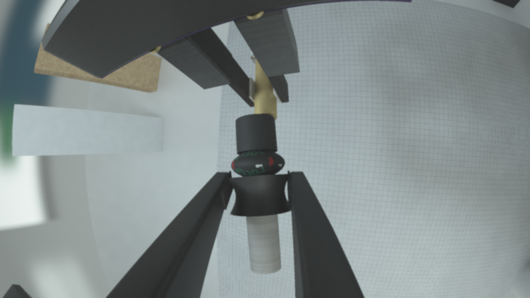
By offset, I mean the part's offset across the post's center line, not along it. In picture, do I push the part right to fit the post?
Yes
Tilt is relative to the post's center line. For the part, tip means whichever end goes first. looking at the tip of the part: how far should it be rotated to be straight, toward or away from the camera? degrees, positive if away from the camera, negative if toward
+5°
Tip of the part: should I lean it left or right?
Right.
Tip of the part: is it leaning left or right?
Left.
